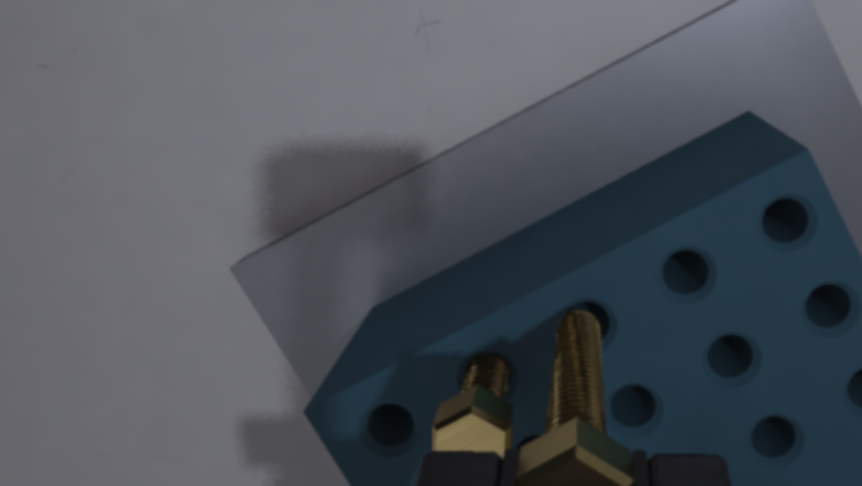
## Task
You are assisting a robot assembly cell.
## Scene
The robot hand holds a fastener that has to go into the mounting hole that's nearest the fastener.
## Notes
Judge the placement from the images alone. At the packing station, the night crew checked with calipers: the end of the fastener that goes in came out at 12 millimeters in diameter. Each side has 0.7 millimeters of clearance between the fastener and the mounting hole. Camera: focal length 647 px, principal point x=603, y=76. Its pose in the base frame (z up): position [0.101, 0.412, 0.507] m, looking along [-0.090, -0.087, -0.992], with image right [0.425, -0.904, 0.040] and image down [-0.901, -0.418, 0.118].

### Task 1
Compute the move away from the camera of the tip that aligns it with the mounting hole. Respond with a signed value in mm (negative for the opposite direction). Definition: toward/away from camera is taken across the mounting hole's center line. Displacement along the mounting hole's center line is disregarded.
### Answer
+2.6
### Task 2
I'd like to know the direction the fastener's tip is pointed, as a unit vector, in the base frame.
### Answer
[-0.11, -0.07, -0.99]
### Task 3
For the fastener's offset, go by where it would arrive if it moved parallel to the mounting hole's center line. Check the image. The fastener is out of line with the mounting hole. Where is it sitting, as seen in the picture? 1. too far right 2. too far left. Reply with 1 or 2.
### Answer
2
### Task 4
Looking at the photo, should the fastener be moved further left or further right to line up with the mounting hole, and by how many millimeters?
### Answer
Further right, 2.2 mm
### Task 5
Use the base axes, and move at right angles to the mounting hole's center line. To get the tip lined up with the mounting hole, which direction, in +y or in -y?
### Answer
-y
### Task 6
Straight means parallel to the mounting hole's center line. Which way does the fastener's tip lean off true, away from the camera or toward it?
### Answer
Away
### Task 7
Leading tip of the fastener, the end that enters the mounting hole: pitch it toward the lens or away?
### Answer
Toward the lens
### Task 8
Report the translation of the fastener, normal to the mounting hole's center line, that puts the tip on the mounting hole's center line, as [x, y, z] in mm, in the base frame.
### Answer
[-1.4, -3.1, 0.0]
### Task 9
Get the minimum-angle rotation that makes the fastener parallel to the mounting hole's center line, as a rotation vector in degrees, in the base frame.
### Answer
[4, -6, 0]
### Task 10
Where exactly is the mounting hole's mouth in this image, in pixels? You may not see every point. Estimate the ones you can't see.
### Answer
x=586, y=327
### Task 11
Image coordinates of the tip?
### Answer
x=578, y=330
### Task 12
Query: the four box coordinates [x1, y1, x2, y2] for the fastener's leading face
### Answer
[558, 309, 599, 351]
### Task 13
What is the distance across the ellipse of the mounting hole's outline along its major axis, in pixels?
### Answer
47 px
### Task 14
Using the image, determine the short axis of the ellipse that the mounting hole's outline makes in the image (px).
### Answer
44 px
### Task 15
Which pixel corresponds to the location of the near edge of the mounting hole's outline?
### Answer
x=586, y=304
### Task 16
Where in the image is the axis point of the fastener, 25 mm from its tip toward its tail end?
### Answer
x=577, y=371
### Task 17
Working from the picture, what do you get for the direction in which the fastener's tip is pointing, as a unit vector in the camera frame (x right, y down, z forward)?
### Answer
[-0.03, 0.01, 1.00]
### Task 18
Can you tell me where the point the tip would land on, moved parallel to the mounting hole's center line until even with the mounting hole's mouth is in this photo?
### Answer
x=578, y=318
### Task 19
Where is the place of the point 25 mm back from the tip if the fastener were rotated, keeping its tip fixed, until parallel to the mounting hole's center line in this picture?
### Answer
x=579, y=384
